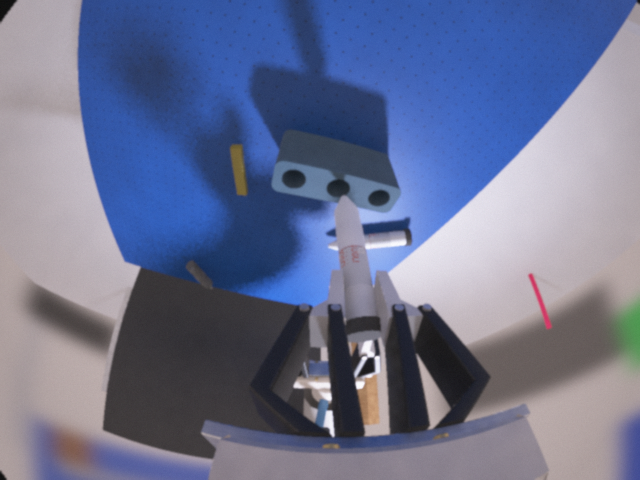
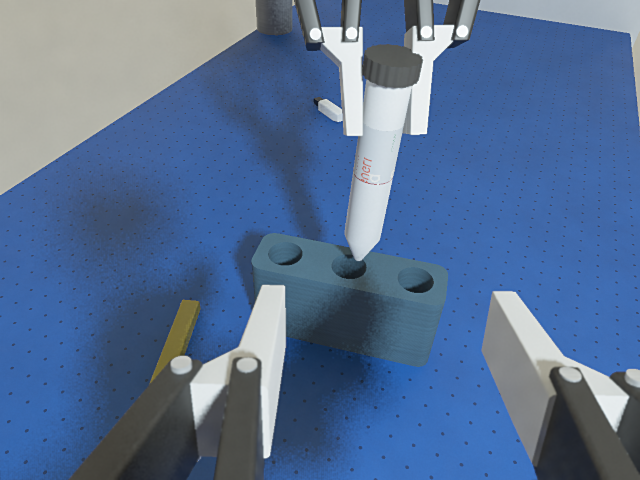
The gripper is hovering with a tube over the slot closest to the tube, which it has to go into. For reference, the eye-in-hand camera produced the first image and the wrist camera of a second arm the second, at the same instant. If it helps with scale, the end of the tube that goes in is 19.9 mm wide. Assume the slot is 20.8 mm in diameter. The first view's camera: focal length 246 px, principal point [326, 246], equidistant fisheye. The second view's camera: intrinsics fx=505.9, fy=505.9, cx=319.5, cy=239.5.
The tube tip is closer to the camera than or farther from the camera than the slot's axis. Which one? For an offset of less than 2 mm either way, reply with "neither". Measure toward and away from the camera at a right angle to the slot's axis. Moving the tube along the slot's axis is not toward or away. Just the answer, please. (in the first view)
farther
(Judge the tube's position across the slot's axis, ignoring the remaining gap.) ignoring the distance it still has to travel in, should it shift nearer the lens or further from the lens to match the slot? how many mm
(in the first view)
nearer the lens, 2.8 mm
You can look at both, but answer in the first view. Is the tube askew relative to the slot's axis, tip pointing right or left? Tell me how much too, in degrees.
left, 3°
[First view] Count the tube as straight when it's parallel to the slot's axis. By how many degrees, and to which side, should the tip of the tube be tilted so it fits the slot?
3° to the right
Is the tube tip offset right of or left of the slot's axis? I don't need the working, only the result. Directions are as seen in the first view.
right
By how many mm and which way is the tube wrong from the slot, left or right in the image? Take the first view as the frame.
4.2 mm right
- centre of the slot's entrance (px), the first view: [338, 188]
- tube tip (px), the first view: [344, 197]
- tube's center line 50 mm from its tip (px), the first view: [351, 244]
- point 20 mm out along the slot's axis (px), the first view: [339, 204]
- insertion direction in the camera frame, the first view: [-0.01, -0.80, 0.60]
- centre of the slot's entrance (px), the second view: [349, 266]
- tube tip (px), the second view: [358, 257]
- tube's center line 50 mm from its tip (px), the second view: [370, 186]
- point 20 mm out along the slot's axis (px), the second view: [351, 241]
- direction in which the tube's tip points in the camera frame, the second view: [-0.08, 0.75, 0.66]
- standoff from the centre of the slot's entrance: 9.2 mm
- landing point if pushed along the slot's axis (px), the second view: [357, 269]
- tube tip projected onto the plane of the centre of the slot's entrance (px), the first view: [343, 190]
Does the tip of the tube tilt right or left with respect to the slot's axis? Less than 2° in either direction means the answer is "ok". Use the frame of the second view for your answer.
left
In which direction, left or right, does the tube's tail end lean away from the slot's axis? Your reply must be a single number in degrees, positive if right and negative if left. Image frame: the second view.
3
